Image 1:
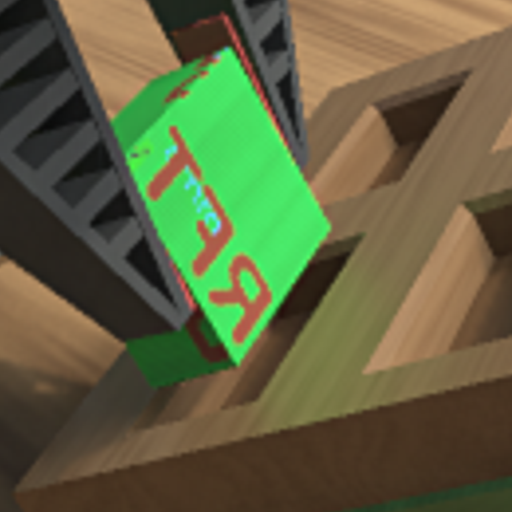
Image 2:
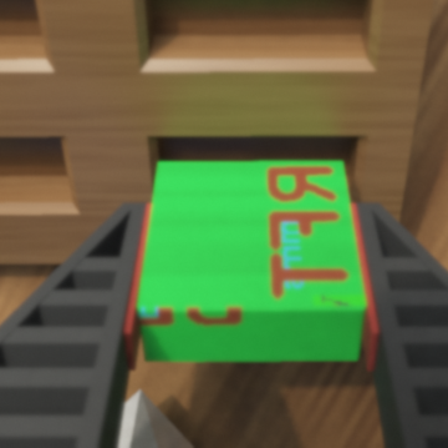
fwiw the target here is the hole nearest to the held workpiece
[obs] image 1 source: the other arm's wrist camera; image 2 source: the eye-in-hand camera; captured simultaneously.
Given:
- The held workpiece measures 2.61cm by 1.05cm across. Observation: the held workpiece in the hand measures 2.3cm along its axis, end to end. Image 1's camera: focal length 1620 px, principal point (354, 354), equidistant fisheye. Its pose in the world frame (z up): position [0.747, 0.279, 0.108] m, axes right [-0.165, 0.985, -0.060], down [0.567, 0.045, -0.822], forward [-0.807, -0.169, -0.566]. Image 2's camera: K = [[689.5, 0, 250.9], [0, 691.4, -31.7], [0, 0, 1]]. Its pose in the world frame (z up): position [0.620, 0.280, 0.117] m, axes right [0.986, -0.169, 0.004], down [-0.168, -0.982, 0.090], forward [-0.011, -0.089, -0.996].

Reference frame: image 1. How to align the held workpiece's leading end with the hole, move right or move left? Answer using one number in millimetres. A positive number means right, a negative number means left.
-0.6

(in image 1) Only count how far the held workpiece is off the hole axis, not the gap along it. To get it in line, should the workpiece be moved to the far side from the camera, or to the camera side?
To the camera side, 0.9 mm.

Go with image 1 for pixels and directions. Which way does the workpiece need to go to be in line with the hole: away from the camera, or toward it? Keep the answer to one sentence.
It needs to go toward the camera.

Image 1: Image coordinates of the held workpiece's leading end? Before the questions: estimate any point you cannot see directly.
(246, 307)

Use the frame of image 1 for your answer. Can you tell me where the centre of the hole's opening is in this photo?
(251, 328)

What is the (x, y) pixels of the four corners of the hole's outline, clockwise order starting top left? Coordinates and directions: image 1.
(252, 270), (354, 239), (251, 396), (139, 425)

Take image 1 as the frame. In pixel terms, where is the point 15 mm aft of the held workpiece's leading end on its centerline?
(174, 184)

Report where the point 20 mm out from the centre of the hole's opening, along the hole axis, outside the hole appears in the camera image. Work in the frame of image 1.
(155, 162)

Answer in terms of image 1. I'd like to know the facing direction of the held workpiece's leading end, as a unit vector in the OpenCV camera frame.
[0.45, 0.80, 0.39]

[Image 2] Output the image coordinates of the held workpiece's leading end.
(250, 186)

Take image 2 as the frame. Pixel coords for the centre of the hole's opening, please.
(257, 176)

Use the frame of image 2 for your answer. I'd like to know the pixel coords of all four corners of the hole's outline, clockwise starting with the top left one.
(155, 142), (359, 141), (352, 207), (161, 208)

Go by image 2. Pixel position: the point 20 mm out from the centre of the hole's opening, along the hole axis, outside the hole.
(259, 299)

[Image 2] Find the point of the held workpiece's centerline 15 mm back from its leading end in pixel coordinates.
(251, 277)

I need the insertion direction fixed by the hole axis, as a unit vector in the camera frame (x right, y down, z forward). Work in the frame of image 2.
[0.00, -0.50, 0.87]

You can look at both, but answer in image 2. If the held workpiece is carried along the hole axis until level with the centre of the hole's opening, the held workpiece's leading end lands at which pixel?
(250, 176)

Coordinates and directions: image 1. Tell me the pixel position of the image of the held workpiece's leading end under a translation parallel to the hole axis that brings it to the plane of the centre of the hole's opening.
(255, 322)

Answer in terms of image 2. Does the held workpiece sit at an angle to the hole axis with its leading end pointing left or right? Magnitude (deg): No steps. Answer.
0.2 degrees left
